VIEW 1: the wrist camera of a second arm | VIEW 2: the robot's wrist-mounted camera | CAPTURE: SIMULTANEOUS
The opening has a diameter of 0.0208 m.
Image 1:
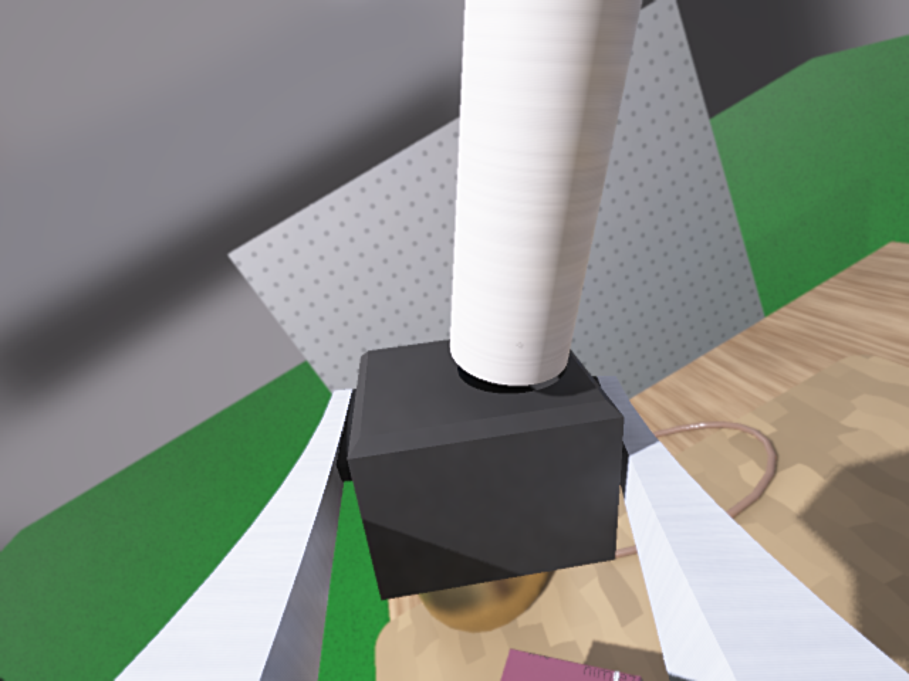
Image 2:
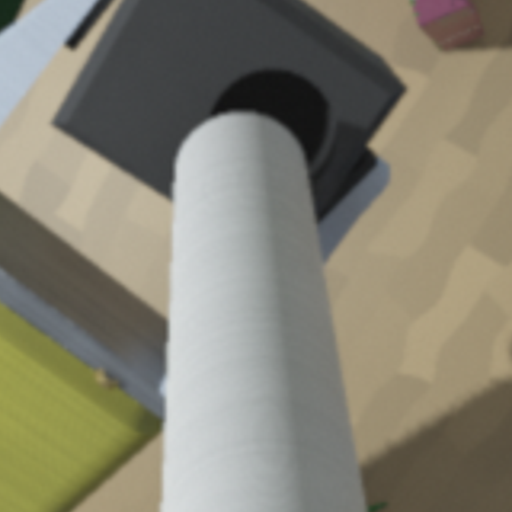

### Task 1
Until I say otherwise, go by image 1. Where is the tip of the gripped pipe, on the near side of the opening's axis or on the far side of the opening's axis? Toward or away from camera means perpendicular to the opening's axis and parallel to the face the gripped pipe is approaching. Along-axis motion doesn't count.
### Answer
near side

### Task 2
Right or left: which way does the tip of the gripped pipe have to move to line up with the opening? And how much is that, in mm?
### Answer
right, 0.3 mm

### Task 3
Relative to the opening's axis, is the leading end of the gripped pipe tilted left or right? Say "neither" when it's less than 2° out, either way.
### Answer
left

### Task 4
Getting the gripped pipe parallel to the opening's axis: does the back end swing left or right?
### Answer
left

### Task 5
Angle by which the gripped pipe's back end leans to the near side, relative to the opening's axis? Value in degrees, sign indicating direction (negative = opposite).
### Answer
+7

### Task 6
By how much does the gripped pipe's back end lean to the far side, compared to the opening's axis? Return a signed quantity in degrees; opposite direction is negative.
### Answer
-7
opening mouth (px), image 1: [511, 365]
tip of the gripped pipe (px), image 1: [508, 349]
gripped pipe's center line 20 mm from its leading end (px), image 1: [522, 239]
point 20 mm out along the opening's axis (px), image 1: [506, 264]
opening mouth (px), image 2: [271, 136]
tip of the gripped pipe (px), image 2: [241, 175]
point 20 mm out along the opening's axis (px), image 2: [277, 167]
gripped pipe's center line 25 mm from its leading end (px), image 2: [246, 255]
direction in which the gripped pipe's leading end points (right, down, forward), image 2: [-0.04, -0.62, 0.79]
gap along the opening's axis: 6.8 mm
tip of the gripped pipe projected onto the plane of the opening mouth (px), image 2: [240, 164]
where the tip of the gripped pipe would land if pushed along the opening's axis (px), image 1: [510, 383]

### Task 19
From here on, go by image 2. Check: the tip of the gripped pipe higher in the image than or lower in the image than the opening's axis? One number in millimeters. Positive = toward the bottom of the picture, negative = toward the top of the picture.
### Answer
+4.5

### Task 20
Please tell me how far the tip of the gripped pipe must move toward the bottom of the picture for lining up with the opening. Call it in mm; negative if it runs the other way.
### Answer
-4.5
